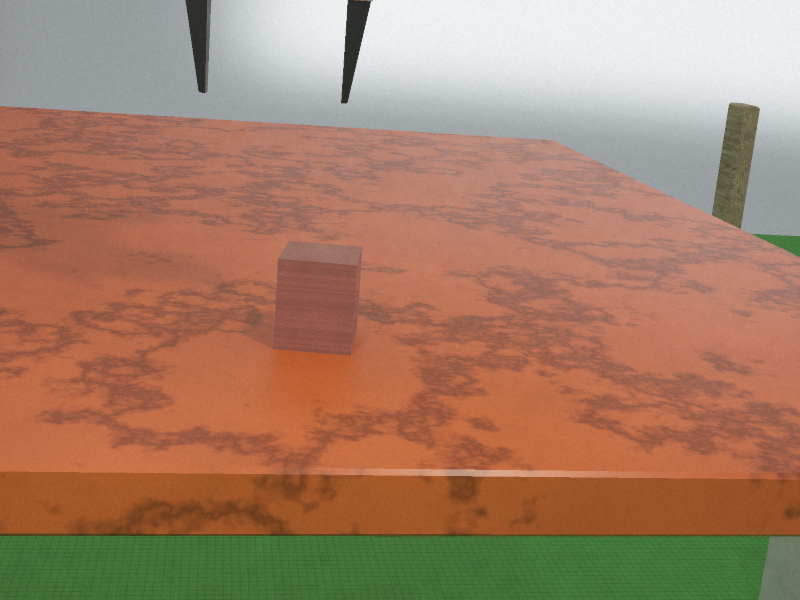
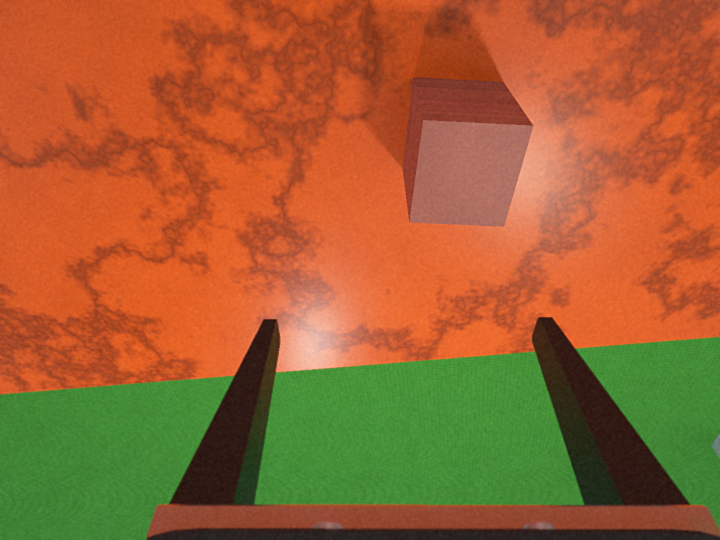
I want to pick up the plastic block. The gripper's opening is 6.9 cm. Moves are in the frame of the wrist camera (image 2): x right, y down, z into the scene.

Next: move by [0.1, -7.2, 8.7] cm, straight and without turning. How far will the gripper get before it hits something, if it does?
About 8.0 cm

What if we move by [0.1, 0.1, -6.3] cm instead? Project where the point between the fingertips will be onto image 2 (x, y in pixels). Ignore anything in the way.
[457, 391]

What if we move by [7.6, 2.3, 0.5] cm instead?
[674, 407]

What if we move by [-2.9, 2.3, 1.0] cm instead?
[304, 402]

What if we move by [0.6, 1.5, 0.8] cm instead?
[422, 374]

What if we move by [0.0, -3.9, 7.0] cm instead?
[389, 214]

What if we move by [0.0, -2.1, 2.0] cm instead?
[400, 252]

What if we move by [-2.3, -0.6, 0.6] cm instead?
[324, 304]

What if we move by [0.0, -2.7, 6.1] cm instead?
[391, 242]
